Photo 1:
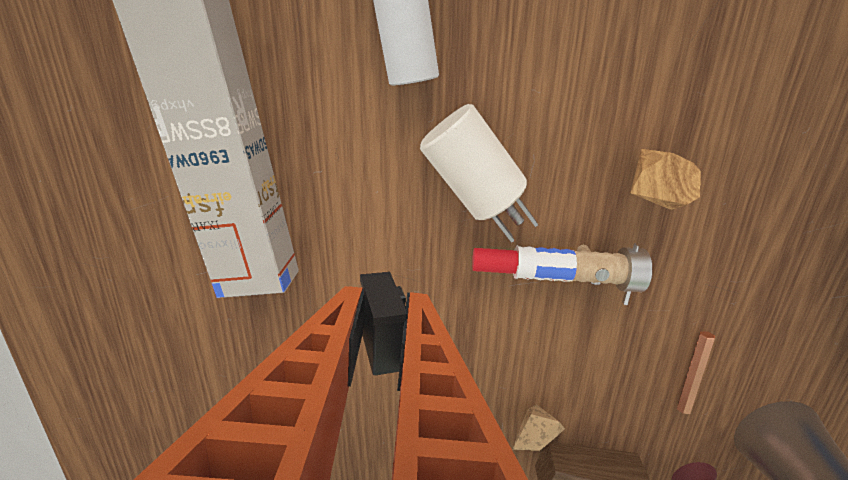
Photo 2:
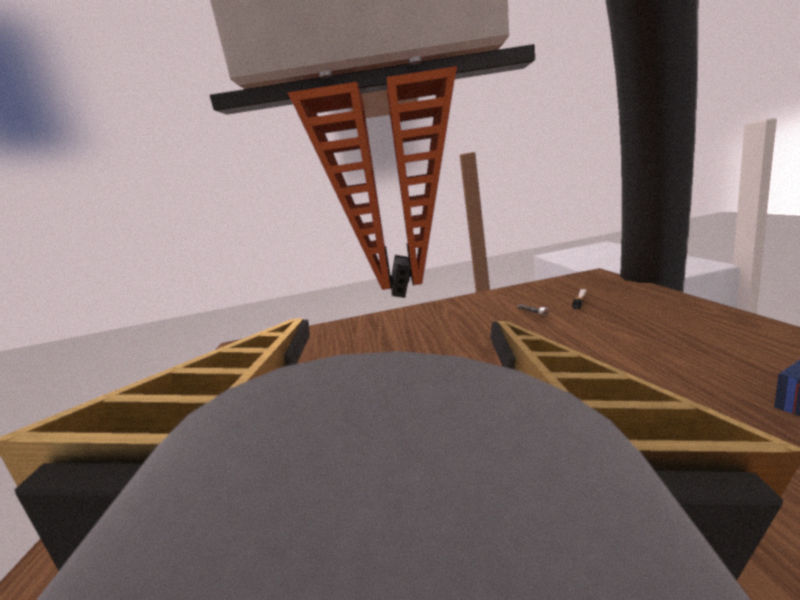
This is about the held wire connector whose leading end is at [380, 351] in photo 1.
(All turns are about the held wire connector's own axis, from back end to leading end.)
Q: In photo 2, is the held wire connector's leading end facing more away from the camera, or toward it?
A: Toward
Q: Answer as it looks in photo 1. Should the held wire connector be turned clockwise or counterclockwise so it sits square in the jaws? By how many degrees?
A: Clockwise, 18°
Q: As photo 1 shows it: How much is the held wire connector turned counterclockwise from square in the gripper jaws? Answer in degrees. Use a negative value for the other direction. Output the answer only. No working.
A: 18
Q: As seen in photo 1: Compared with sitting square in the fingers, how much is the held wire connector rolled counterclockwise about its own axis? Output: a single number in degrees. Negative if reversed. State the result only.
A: 18
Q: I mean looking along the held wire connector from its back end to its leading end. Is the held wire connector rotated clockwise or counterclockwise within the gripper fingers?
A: Counterclockwise
